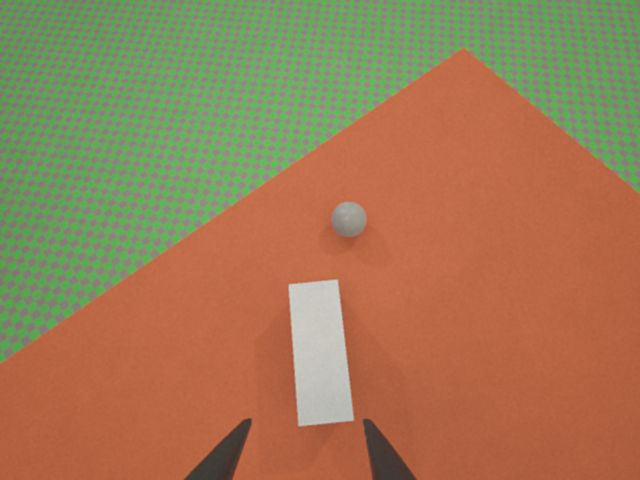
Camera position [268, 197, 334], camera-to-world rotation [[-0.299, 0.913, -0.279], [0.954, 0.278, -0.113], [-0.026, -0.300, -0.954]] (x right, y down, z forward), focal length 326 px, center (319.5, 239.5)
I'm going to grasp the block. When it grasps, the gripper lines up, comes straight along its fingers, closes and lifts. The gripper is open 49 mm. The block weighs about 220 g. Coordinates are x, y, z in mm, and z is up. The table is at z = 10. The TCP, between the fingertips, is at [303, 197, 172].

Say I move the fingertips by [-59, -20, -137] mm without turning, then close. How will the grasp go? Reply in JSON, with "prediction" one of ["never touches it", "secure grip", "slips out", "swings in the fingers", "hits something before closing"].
{"prediction": "secure grip"}

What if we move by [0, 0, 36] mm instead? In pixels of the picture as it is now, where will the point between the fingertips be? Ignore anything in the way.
[300, 447]

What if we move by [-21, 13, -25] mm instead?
[345, 376]

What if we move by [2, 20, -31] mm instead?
[345, 425]

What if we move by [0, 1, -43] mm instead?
[313, 404]

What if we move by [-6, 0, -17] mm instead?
[312, 401]
